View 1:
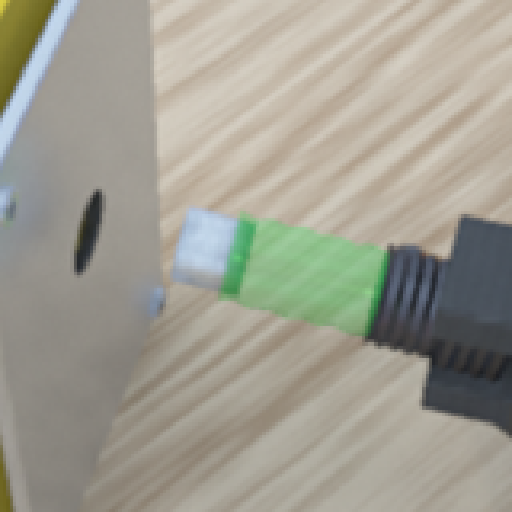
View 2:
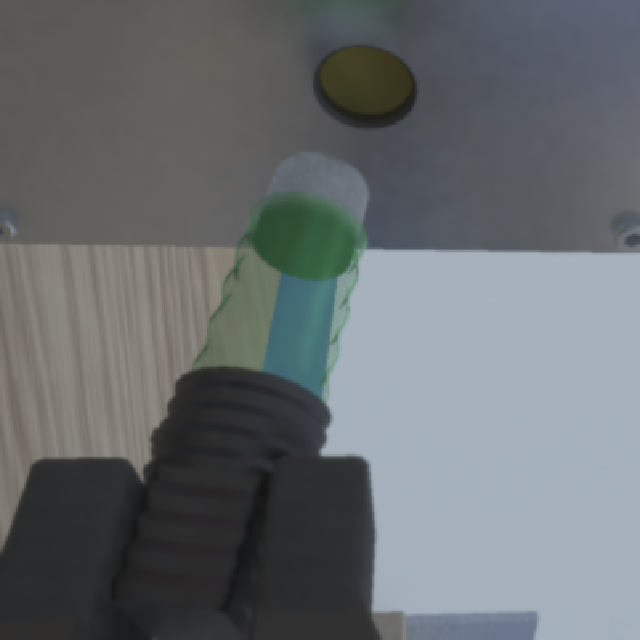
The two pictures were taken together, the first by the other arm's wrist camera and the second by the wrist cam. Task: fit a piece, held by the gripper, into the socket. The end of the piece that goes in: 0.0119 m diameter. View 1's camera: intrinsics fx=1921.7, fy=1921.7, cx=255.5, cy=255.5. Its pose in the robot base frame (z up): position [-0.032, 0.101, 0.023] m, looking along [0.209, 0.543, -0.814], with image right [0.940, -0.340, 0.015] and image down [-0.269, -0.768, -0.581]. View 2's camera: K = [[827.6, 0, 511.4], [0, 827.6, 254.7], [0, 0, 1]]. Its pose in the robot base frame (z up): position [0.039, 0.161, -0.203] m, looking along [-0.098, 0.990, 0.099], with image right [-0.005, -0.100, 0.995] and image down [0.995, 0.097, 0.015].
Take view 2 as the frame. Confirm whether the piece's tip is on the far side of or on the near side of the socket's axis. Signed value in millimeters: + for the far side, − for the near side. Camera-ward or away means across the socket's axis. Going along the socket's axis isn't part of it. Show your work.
View 2: tip at [322, 183], socket at [365, 89]
View 1: tip at [179, 242], socket at [88, 232]
Let g be the gap along the axis, d the offset away from view 2's camera, and s the offset to the right in view 2
s ≈ -3.9 mm
In view 2 it looks 12.5 mm out along the axis: 0.6 g + 0.8 d + 0.02 s = 12.5
In view 1 it looks 13.9 mm out along the axis: 0.97 g + 0.16 d - 0.17 s = 13.9
Solving: g = 12.6 mm, d = 6.3 mm
Final answer: 6.3
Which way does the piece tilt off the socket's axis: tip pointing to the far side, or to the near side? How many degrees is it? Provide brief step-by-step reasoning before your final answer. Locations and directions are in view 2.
If it were straight, the piece would be seen about 44° from end-on
It's seen about 50° from end-on
Its back end leans 50 - 44 = 6° to the far side, so its tip points to the near side
Final answer: 6° to the near side
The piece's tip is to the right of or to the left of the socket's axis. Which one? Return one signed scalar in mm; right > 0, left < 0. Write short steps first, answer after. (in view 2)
Tip at [322, 183], socket at [365, 89]
Gap along the axis ≈ 12.6 mm
Pushed straight in, it lands at [331, 120]
Its miss has a component of 29.7 px left
Scale that way ≈ 7.58 px/mm
Offset = 29.7 / 7.58 = 3.9 mm
Final answer: -3.9
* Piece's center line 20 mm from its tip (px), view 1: [305, 275]
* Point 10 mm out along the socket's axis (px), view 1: [151, 248]
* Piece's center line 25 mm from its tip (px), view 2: [270, 352]
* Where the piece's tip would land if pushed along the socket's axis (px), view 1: [102, 223]
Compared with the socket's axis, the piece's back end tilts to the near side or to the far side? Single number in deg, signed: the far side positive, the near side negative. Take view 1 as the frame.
9
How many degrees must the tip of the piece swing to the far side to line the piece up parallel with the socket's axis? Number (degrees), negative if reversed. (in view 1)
9
